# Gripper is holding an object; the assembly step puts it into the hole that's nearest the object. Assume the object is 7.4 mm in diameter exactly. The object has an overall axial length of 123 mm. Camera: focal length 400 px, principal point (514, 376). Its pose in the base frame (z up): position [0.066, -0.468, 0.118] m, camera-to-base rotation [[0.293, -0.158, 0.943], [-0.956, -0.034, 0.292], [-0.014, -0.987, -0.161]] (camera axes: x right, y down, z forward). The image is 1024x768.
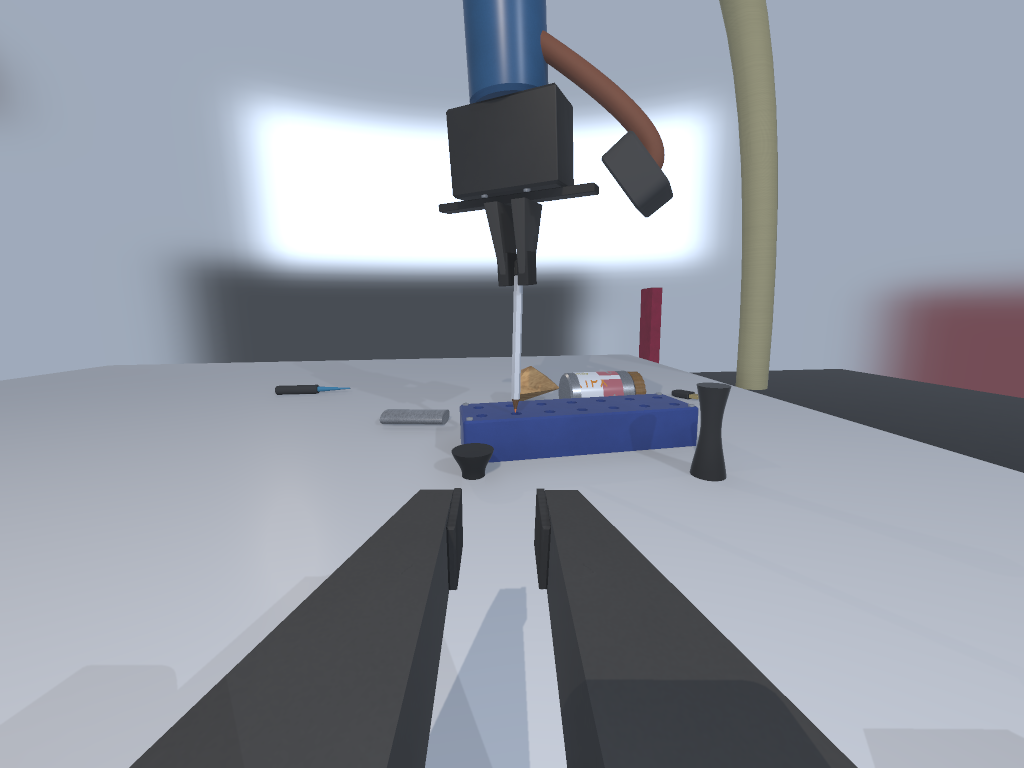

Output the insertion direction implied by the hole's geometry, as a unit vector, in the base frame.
[0.00, 0.00, -1.00]
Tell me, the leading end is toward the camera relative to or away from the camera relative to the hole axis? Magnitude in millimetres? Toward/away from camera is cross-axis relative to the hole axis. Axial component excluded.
Hard to tell from this view: probably between 6.0 mm toward and 8.0 mm away. A closer look or another angle would help.
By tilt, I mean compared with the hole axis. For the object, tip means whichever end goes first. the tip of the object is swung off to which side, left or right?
left
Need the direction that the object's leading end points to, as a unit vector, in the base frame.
[-0.10, 0.01, -1.00]
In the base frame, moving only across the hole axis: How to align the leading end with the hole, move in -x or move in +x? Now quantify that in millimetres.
2.1 mm +x
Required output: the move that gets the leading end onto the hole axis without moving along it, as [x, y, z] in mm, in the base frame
[2.1, -0.3, 0.0]
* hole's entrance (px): (516, 413)
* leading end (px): (515, 412)
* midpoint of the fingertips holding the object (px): (517, 285)
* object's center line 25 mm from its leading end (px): (516, 382)
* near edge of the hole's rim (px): (516, 415)
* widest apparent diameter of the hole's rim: 12 px
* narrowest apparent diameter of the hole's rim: 3 px
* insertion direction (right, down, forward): [0.01, 0.99, 0.16]
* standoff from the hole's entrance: 1.6 mm
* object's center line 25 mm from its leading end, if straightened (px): (514, 382)
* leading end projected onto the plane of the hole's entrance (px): (515, 414)
